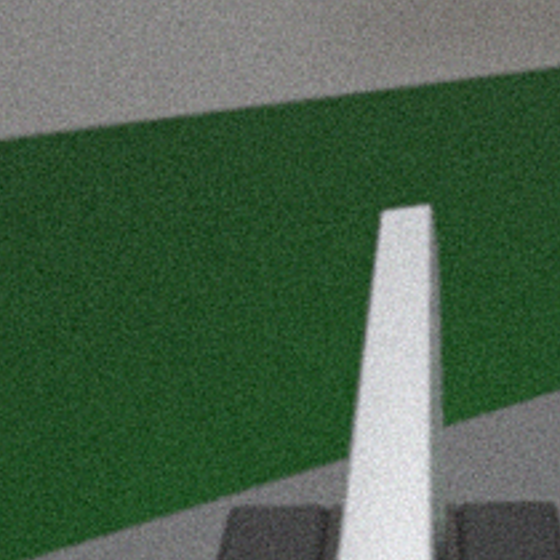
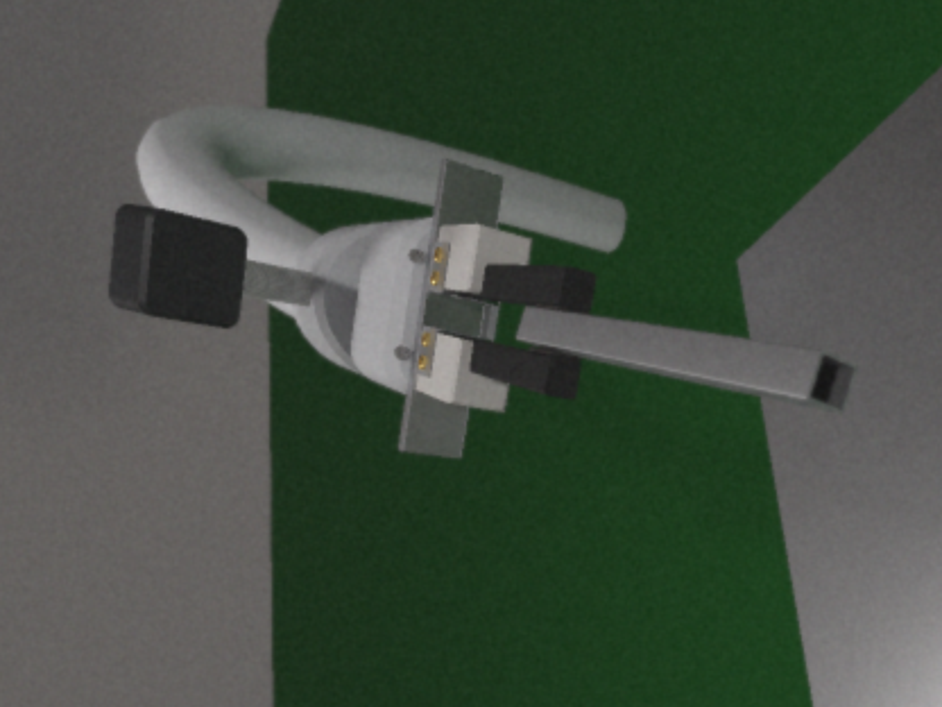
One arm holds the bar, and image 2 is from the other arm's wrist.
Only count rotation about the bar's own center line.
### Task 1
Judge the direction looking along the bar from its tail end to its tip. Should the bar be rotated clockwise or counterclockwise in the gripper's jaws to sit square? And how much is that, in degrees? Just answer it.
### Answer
Clockwise, 7.9°
